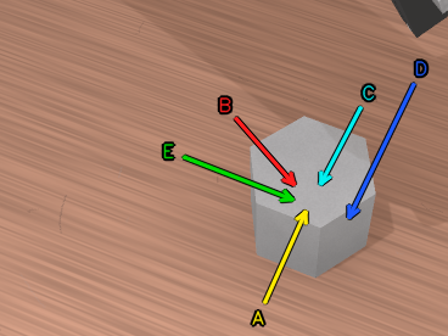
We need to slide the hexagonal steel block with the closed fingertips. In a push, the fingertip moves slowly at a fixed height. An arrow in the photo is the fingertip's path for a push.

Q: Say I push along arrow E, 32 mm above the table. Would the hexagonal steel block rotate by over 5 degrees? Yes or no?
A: Yes
